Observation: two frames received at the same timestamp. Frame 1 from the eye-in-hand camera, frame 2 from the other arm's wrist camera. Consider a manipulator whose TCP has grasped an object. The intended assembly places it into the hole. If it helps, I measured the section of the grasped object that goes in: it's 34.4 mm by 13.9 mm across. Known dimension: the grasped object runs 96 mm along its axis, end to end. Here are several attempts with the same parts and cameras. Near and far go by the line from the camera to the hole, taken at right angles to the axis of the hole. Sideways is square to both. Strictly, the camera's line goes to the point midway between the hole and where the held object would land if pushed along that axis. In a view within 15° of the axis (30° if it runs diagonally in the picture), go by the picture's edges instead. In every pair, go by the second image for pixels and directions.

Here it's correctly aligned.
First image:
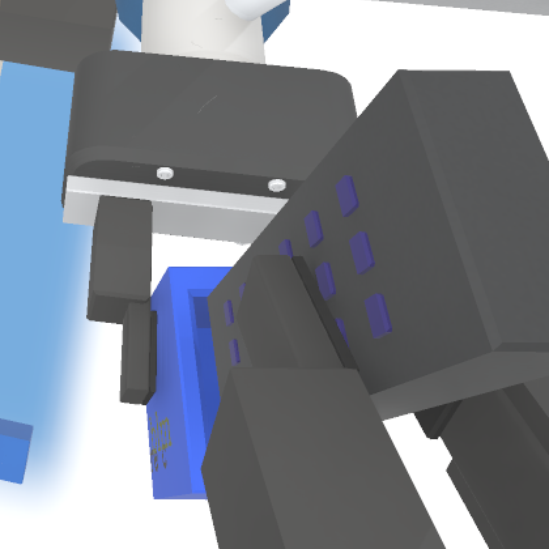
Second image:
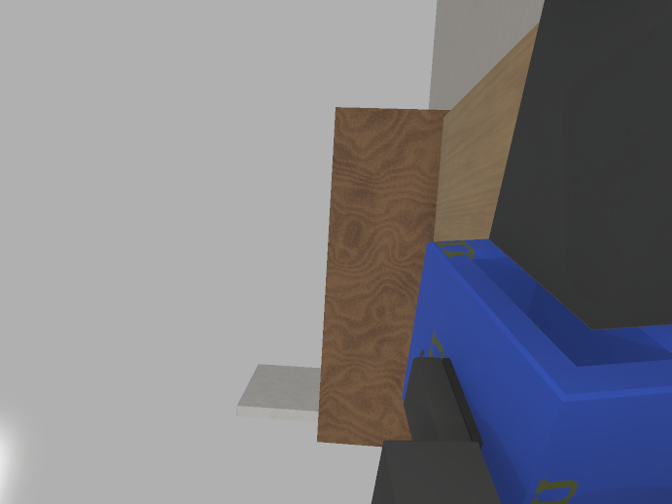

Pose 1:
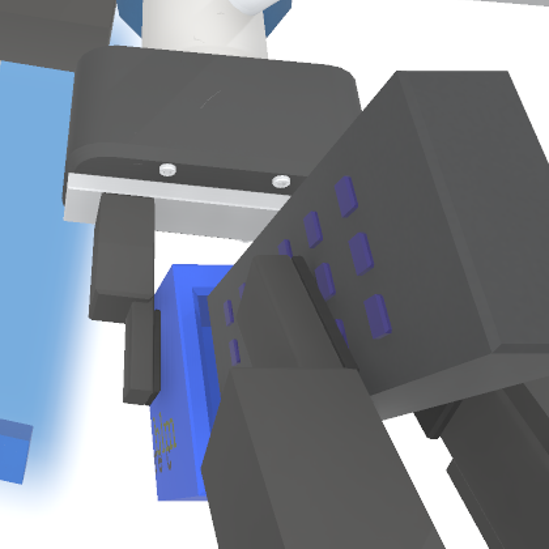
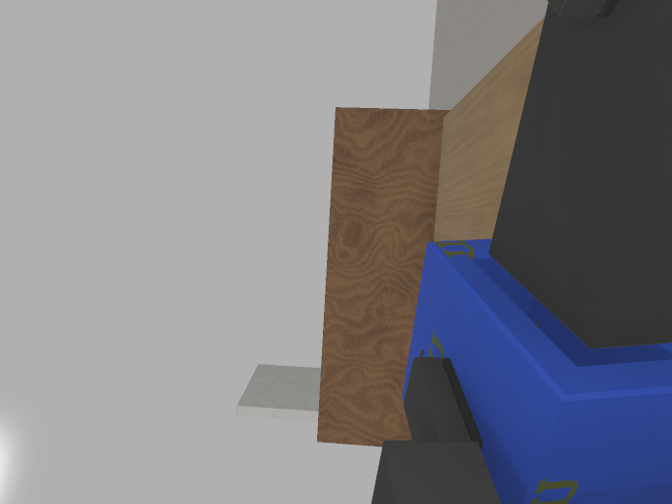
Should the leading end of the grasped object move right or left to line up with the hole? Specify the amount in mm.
Left, 0.7 mm

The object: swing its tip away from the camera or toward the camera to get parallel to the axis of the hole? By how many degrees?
0°
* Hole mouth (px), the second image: [560, 293]
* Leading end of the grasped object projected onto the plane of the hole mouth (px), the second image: [564, 295]

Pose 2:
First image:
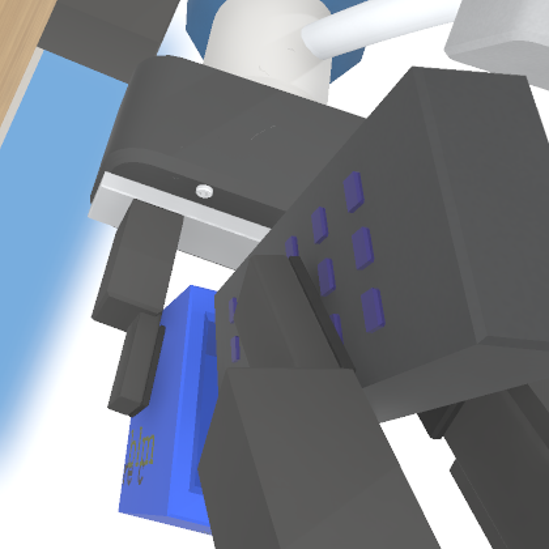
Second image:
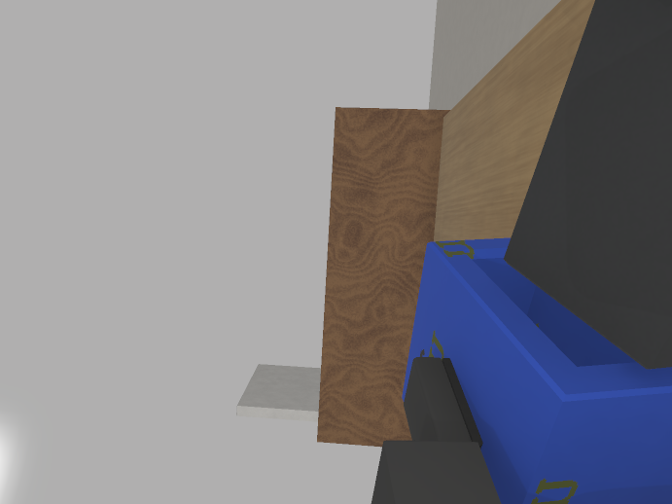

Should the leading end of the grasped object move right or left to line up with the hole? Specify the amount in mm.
Left, 5.8 mm

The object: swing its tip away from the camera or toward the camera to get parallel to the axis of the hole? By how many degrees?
Away, 3°
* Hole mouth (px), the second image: [560, 293]
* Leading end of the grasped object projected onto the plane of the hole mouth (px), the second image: [590, 317]

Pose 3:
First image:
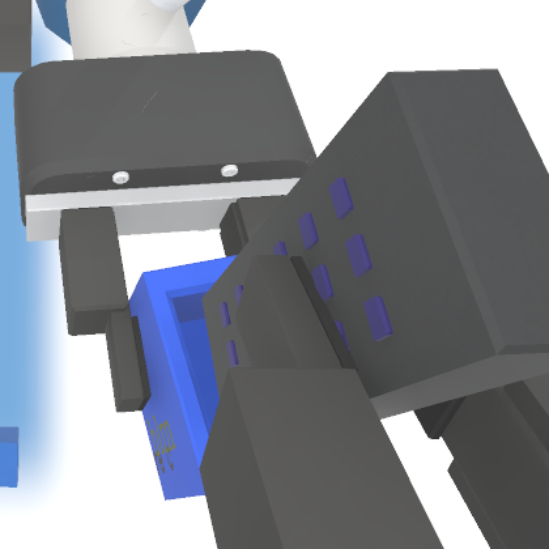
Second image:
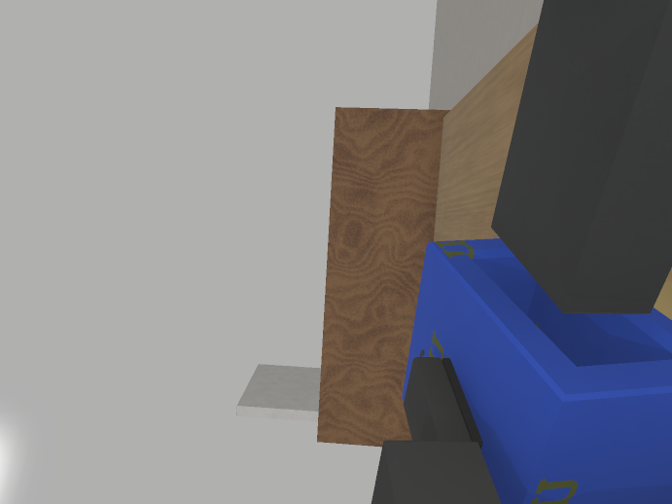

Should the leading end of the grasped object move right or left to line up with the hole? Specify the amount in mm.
Right, 2.1 mm

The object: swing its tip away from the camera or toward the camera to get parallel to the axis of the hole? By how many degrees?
0°
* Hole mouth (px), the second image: [560, 293]
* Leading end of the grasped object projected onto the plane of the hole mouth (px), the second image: [549, 288]

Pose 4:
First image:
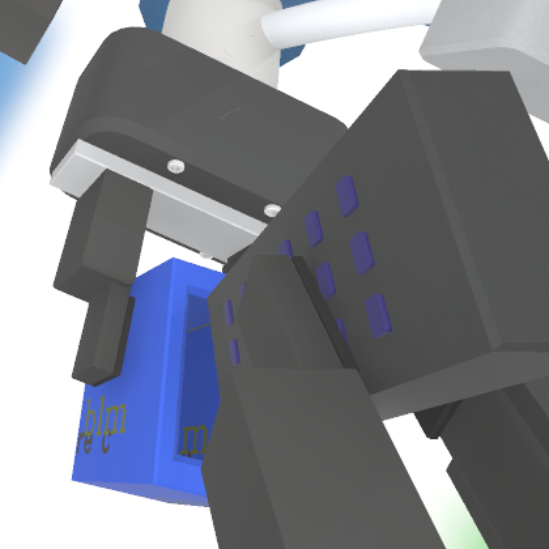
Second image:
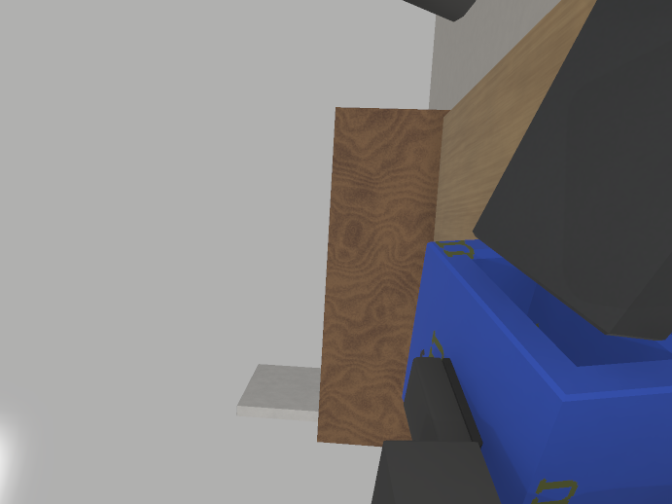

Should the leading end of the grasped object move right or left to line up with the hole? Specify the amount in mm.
Right, 1.6 mm

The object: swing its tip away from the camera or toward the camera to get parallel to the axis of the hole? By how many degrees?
Away, 11°
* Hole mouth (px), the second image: [560, 293]
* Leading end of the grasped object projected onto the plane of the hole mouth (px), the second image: [548, 302]
